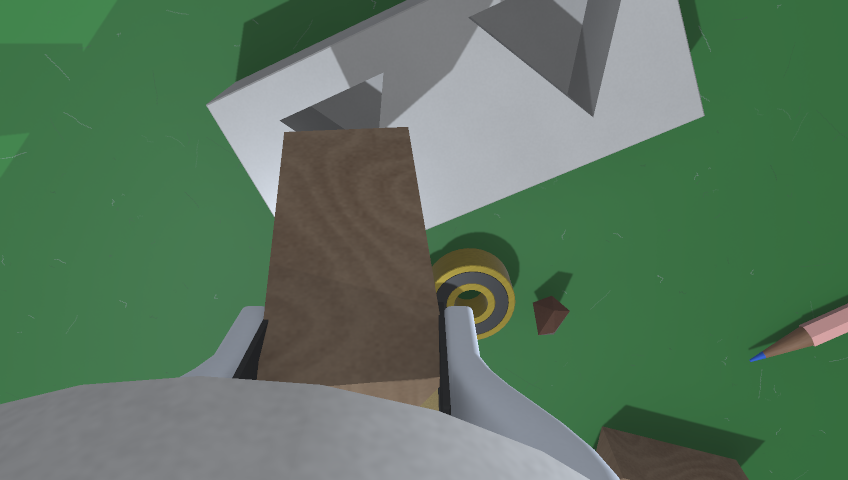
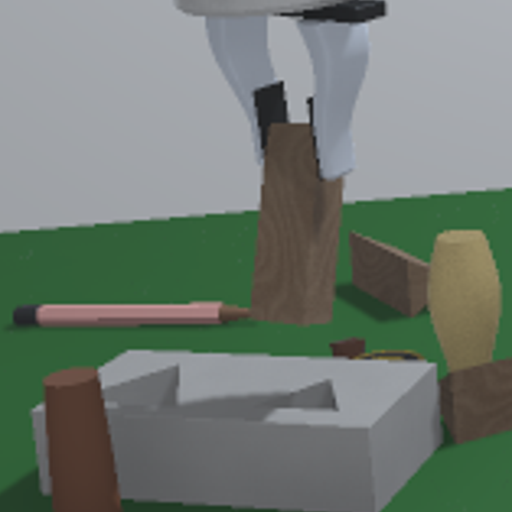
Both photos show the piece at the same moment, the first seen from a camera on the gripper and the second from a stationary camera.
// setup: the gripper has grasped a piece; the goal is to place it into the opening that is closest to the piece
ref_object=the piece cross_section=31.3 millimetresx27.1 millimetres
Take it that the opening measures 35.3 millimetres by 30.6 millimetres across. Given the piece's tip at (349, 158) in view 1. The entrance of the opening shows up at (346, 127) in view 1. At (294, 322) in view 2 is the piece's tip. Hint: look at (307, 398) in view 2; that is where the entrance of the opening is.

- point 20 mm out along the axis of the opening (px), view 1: (339, 146)
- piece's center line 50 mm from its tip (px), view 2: (306, 191)
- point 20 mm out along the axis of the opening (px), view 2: (302, 348)
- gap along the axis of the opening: 29.8 mm
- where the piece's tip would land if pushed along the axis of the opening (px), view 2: (301, 396)
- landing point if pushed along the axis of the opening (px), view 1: (357, 128)

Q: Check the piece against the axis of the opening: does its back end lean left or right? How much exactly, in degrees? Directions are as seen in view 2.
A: right, 10 degrees

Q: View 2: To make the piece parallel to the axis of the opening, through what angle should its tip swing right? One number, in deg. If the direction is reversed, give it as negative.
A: 10

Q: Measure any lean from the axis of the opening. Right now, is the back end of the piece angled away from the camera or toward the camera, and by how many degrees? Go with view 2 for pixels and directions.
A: Away from the camera, 15 degrees

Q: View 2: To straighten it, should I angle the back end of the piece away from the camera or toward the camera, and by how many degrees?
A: Toward the camera, 15 degrees

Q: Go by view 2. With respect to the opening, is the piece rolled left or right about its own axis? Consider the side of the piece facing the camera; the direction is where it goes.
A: left

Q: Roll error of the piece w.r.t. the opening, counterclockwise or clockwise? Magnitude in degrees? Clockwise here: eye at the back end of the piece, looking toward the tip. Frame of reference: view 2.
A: clockwise, 24 degrees

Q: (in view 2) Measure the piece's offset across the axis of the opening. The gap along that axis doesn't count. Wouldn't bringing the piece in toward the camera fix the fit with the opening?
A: Yes

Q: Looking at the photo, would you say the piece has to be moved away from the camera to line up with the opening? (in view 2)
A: No
